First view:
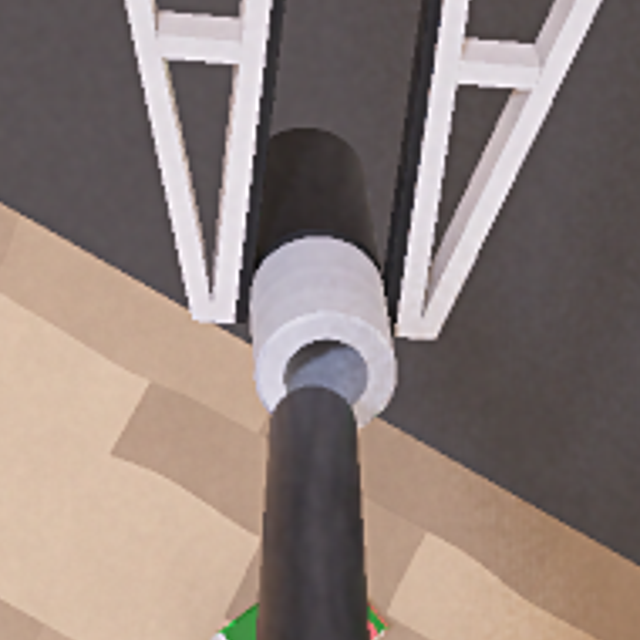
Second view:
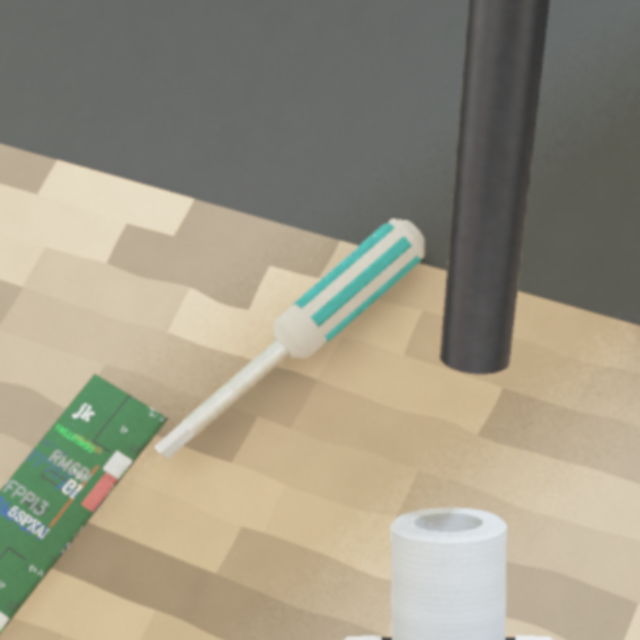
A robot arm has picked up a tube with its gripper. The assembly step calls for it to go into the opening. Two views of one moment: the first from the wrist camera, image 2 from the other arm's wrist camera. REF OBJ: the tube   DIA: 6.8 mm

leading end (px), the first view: (313, 428)
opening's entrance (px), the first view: (326, 377)
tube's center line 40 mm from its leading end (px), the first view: (312, 576)
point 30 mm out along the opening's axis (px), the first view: (348, 568)
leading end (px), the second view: (474, 359)
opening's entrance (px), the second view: (448, 522)
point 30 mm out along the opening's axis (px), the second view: (448, 223)
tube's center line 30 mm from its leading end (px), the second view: (505, 38)
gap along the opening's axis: 17.5 mm
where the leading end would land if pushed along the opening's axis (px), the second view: (474, 535)
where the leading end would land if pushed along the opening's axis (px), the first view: (302, 324)
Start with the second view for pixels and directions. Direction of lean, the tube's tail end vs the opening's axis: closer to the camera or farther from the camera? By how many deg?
closer, 15°
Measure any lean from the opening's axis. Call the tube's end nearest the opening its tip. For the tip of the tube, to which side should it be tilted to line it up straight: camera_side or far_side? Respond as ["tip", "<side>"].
["tip", "camera_side"]
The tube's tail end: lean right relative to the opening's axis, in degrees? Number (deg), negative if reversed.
5
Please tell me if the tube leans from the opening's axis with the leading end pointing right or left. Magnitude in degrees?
left, 5°
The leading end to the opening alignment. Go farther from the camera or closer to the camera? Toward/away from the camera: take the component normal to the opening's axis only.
farther
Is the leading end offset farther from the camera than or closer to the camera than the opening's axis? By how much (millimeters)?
closer, 4.6 mm
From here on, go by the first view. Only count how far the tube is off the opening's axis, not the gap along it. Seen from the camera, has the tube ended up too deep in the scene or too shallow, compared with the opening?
Too shallow
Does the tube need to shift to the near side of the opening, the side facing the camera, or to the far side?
far
